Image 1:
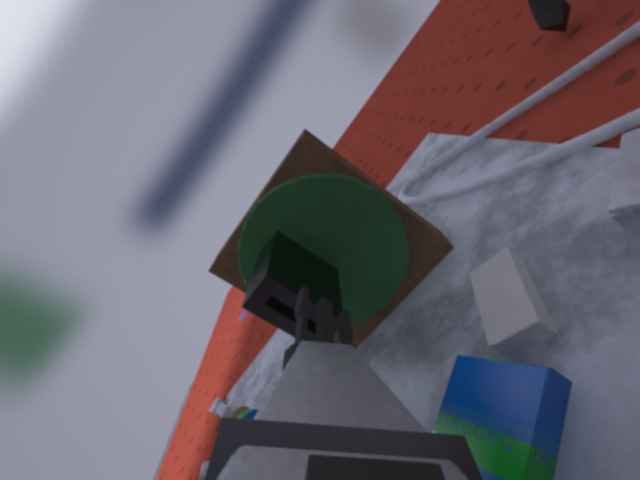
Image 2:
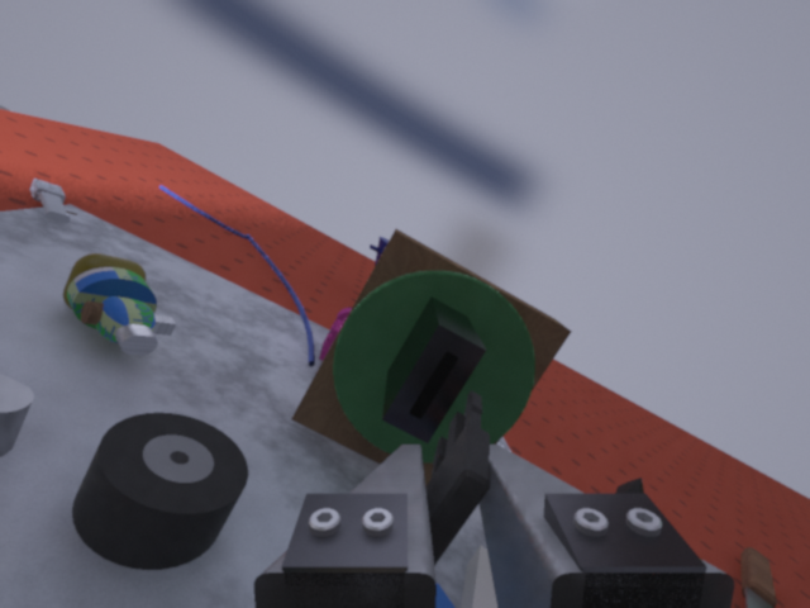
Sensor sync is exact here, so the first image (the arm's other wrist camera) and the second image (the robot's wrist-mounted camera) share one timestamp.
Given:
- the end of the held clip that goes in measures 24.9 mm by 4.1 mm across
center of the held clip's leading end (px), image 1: [324, 301]
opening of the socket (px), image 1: [293, 315]
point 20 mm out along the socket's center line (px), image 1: [290, 348]
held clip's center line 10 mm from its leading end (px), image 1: [324, 320]
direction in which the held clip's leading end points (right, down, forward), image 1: [0.01, -0.55, 0.83]
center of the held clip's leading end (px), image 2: [459, 419]
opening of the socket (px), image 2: [433, 385]
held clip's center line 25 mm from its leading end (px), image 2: [454, 458]
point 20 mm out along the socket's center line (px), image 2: [437, 412]
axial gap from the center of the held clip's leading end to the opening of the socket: 0.13 cm
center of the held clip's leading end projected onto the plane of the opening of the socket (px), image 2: [458, 417]
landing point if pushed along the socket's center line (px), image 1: [324, 300]
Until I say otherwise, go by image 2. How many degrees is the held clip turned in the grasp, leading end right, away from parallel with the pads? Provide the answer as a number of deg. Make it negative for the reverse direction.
+10
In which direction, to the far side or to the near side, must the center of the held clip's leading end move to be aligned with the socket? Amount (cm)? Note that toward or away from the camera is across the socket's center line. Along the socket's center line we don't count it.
1.31 cm to the near side
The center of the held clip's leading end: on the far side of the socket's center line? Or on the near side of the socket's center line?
far side
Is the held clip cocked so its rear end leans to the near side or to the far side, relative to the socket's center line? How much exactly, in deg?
2° to the near side
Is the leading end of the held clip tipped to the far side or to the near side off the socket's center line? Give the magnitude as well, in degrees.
2° to the far side
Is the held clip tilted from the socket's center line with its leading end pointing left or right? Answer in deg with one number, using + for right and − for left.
+9
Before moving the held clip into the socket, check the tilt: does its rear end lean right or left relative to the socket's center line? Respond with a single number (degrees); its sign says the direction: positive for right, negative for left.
-9
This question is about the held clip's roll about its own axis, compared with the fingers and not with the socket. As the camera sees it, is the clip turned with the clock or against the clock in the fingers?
with
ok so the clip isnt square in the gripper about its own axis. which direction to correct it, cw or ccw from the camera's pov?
ccw
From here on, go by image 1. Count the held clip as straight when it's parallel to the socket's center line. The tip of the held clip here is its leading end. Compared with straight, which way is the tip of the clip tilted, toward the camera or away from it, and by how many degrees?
Toward the camera, 10°
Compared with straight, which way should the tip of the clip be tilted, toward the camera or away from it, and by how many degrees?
Away from the camera, 10°
